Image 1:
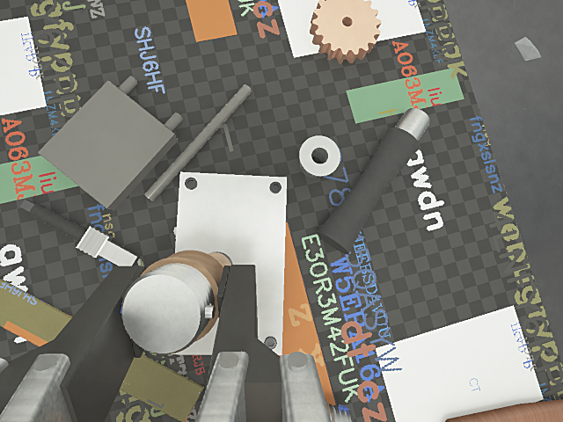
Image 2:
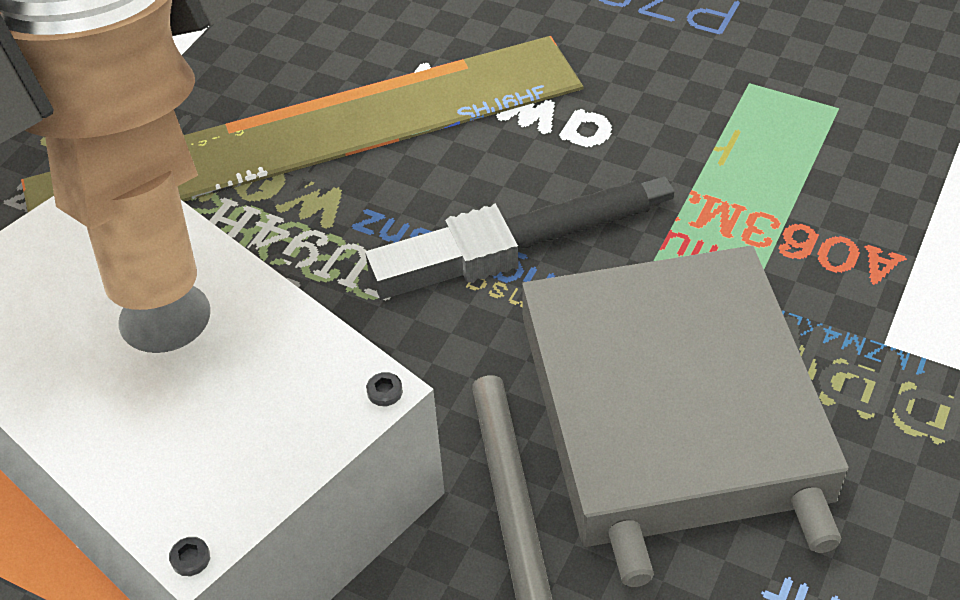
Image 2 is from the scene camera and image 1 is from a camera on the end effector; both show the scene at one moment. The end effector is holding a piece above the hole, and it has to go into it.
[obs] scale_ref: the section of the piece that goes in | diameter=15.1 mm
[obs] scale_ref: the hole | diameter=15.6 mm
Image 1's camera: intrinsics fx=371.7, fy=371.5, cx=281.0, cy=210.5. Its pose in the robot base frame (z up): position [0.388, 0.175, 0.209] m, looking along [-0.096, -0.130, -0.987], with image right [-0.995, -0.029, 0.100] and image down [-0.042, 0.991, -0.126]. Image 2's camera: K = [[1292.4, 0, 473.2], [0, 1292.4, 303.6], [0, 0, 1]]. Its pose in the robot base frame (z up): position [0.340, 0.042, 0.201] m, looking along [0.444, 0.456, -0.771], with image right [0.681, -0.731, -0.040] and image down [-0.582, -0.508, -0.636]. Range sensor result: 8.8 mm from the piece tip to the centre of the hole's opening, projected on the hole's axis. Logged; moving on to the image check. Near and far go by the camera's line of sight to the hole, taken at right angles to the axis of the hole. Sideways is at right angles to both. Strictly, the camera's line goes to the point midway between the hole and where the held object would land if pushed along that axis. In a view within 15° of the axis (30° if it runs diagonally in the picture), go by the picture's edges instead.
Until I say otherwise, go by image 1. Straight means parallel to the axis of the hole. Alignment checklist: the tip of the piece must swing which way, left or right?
left

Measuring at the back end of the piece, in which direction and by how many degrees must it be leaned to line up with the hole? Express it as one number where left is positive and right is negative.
-9.2°

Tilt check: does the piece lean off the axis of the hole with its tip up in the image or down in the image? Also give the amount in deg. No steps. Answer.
up, 9.8°

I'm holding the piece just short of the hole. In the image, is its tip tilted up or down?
Up

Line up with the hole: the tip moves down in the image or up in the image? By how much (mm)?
0.0 mm

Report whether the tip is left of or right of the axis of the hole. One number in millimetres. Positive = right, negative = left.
0.1
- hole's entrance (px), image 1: (216, 268)
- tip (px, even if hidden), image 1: (215, 269)
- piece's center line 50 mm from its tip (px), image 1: (176, 301)
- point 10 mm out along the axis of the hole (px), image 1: (214, 269)
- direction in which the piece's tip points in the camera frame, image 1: [0.06, -0.04, 1.00]
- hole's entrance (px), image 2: (164, 316)
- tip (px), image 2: (152, 283)
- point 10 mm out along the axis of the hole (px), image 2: (150, 278)
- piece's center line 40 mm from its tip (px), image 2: (94, 62)
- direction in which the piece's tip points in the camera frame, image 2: [0.06, 0.80, 0.60]
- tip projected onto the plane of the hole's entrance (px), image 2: (164, 316)
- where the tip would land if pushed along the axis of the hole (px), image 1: (216, 268)
